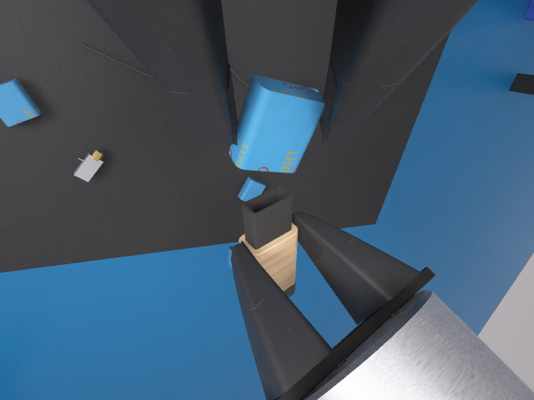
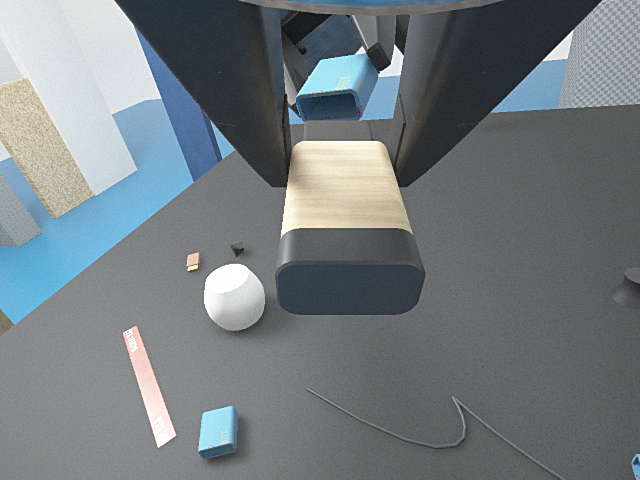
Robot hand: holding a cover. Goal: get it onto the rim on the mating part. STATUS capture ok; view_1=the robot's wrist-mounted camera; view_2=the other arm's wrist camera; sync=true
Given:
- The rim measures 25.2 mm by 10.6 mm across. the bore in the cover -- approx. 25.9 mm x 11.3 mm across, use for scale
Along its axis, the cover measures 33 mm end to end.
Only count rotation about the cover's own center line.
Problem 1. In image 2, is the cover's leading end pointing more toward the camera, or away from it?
toward
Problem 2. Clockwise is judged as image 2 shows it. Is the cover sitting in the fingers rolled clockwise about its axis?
yes
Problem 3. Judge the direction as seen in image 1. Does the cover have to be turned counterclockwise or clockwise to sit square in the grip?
clockwise
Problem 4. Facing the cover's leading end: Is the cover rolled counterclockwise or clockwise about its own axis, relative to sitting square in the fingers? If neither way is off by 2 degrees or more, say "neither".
clockwise
